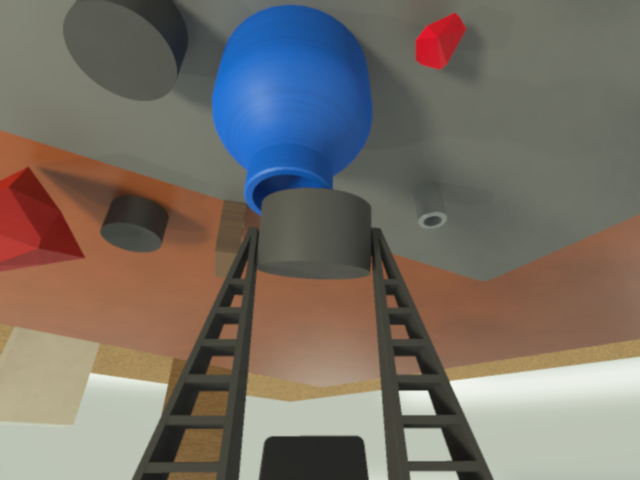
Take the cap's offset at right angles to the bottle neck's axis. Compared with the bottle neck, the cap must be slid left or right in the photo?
Left
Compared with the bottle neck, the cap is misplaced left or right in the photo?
Right
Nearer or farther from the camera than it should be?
nearer
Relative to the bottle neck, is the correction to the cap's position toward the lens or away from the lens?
Away from the lens
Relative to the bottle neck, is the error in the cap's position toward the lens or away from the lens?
Toward the lens
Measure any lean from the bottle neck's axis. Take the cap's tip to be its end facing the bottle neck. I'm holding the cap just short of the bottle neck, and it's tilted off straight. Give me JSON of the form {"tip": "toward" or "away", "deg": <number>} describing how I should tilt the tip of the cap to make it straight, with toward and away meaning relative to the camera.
{"tip": "away", "deg": 18}
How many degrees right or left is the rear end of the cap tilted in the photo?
2° left.
